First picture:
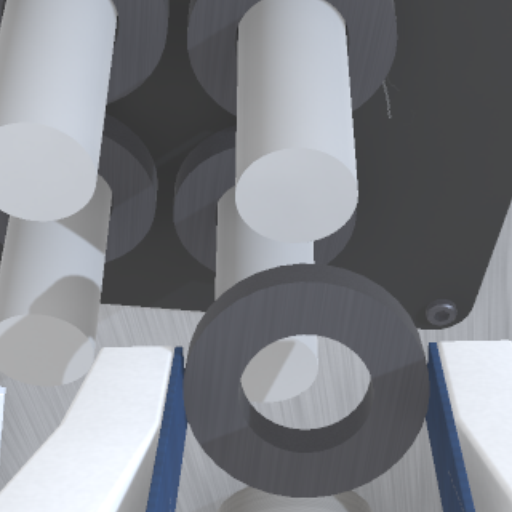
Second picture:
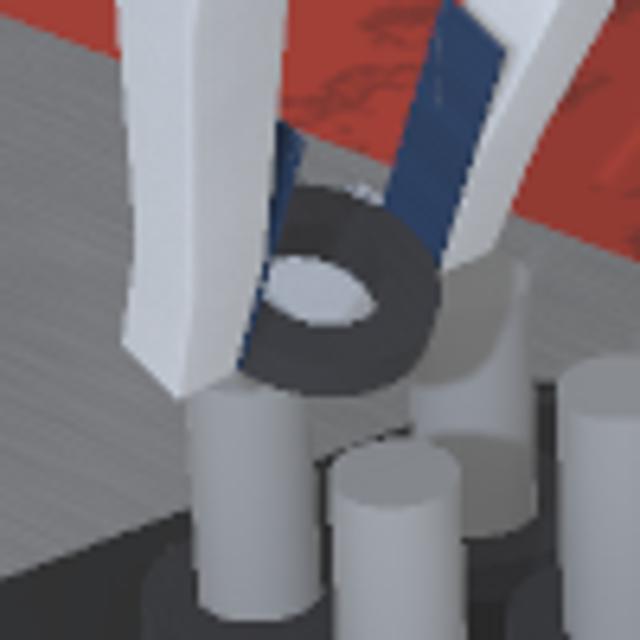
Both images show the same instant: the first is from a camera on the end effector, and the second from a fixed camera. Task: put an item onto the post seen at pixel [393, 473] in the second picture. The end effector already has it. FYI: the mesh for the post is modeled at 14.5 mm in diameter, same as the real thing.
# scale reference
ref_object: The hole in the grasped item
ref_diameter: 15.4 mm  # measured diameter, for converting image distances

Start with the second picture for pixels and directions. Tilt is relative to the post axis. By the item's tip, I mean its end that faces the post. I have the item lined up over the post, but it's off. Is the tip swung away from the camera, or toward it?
Away from the camera.
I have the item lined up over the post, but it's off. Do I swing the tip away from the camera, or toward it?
Toward the camera.
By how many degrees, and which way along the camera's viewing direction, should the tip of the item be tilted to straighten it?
16° toward the camera
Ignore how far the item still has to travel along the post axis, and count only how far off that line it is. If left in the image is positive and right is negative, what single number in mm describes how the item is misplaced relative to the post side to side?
+8.6 mm
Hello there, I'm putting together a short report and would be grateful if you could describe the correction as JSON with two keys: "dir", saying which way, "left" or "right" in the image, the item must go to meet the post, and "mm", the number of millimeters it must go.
{"dir": "right", "mm": 8.6}
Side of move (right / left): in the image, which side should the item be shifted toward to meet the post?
Right
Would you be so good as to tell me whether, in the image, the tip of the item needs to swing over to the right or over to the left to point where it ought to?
It needs to swing 14° over to the right.
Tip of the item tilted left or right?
Left
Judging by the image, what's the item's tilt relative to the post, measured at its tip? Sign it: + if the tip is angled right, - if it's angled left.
-14°
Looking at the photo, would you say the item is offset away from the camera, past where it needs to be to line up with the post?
Yes
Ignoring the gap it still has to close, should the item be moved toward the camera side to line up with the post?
Yes
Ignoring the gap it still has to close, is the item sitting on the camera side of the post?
No
